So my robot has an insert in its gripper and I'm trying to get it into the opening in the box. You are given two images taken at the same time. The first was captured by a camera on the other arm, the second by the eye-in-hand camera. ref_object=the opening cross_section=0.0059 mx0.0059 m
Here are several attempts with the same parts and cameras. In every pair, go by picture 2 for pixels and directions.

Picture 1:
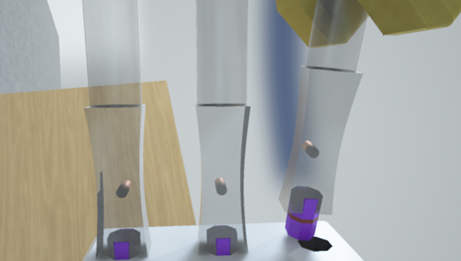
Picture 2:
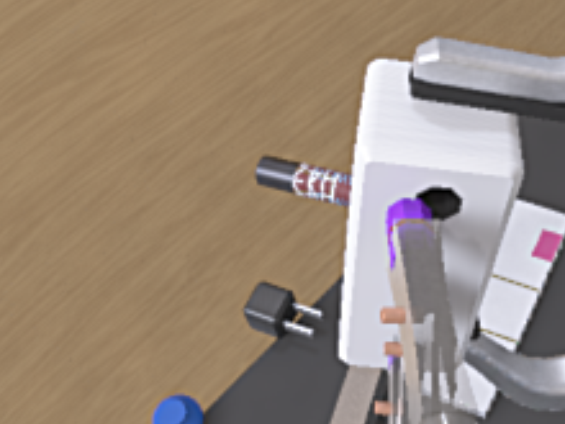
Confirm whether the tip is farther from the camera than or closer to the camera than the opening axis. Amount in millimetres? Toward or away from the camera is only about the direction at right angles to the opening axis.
1 mm farther
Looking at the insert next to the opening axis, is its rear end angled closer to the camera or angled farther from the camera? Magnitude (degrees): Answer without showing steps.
4° closer
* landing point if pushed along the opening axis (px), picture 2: [407, 210]

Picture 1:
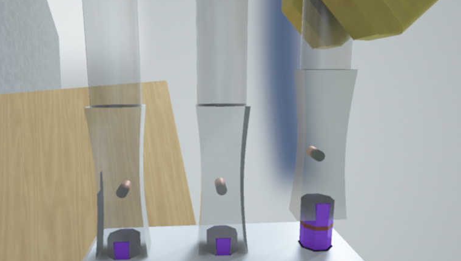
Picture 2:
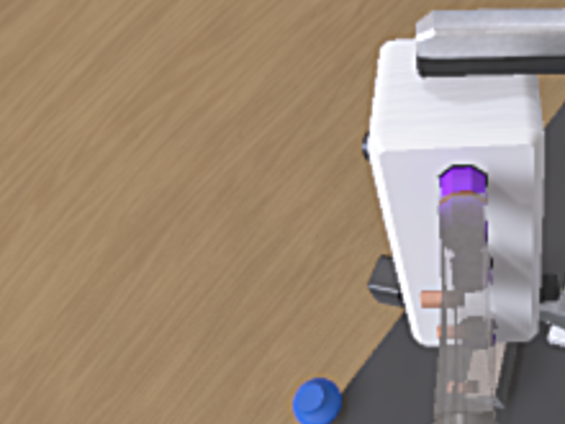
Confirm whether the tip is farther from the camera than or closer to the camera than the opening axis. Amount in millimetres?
0 mm
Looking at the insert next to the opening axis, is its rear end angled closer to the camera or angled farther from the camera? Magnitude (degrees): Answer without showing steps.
0°
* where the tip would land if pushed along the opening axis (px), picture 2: [463, 181]

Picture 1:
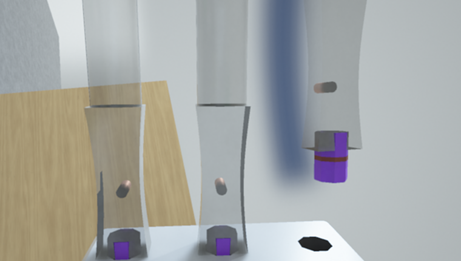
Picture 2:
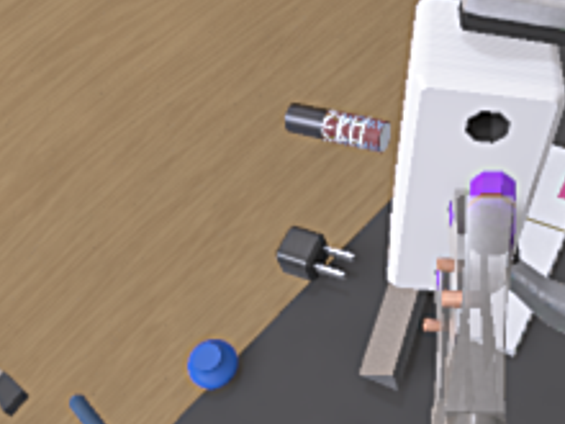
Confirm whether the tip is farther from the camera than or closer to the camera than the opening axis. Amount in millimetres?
2 mm closer
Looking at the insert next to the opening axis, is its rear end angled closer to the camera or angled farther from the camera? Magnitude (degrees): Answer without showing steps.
1° closer
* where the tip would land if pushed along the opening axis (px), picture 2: [490, 115]

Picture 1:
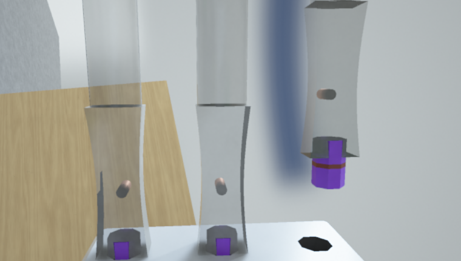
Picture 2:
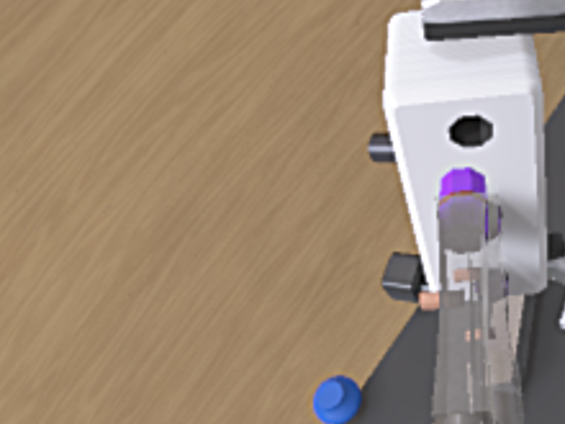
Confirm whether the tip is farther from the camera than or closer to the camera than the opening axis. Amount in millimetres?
2 mm closer
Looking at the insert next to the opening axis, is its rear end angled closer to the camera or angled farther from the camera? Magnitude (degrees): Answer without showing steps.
1° farther
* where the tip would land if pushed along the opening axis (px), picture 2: [460, 120]

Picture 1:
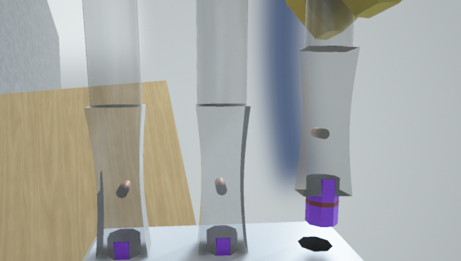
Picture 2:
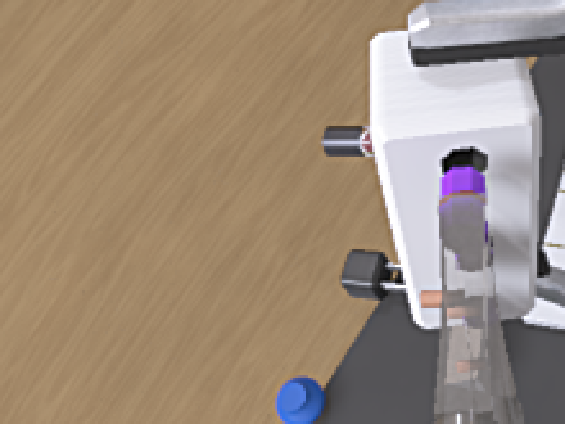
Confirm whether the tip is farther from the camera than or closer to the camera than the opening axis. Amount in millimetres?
1 mm closer
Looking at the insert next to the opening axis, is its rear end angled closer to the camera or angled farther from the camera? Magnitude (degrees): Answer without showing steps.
1° closer
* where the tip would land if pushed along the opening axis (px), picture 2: [460, 158]

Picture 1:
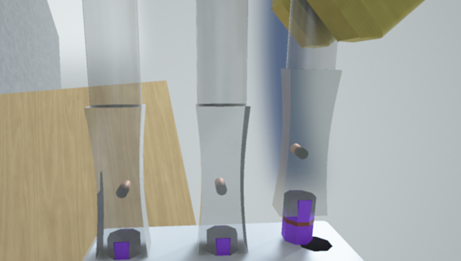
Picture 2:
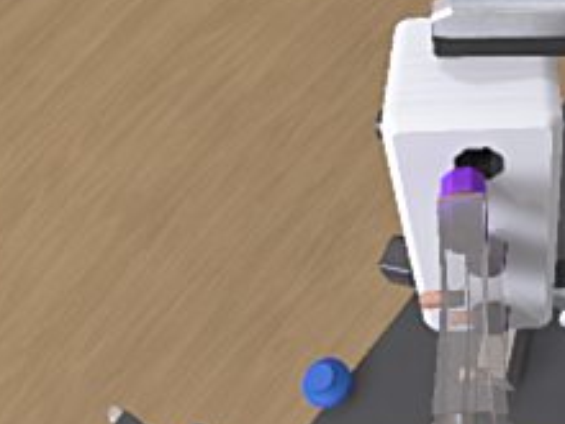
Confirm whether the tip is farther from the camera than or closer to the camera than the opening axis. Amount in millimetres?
3 mm farther
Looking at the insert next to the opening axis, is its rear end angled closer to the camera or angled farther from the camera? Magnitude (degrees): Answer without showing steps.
2° closer
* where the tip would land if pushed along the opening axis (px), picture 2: [463, 180]
